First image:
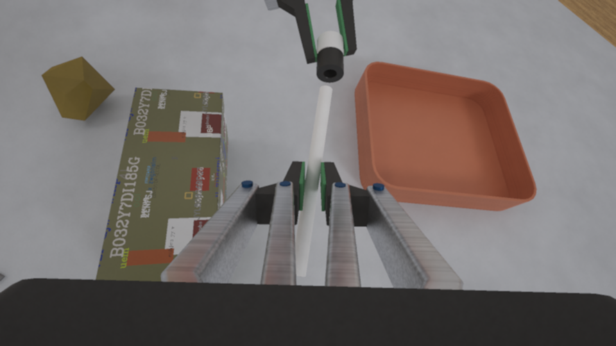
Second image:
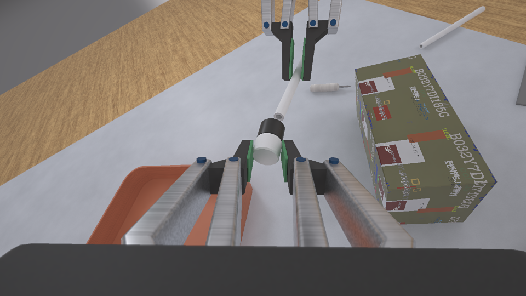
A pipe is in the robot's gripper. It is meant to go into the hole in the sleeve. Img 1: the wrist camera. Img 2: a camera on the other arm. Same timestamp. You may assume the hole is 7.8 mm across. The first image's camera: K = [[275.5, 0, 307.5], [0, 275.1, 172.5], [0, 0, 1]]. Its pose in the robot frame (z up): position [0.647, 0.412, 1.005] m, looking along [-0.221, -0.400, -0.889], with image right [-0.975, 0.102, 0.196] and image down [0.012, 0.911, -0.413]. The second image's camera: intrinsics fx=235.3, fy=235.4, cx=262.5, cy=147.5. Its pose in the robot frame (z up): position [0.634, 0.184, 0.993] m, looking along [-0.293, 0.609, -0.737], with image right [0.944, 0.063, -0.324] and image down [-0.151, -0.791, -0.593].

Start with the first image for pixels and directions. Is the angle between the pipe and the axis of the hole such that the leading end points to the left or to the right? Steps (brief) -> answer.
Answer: Leading end at (326, 89)
50 mm back along its center line: (314, 167)
If it were straight, that would be at (325, 167)
The difference has a component of 11.6 px to the left
At about 1.86 px/mm, that's 11.6 / 1.86 = 6.2 mm
Its back end leans asin(6.2 / 50) = 7° that way, so its leading end points to the right
Answer: Right

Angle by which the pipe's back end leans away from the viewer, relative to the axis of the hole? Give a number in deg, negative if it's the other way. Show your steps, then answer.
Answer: Leading end at (326, 89)
50 mm back along its center line: (314, 167)
If it were straight, that would be at (325, 167)
The difference has a component of 0.7 px away from the viewer
At about 0.65 px/mm, that's 0.7 / 0.65 = 1.1 mm
Its back end leans asin(1.1 / 50) = 1° that way, so its leading end points toward the viewer
Answer: 1
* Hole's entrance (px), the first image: (330, 74)
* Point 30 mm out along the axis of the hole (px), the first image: (330, 117)
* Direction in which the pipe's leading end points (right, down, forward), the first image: [0.15, -0.94, 0.30]
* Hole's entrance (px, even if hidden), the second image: (272, 127)
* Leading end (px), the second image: (278, 117)
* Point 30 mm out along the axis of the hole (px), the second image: (279, 100)
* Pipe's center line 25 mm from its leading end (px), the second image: (287, 96)
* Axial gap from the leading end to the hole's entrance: 11.2 mm
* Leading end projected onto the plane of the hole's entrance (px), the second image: (276, 128)
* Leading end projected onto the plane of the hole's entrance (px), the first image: (326, 74)
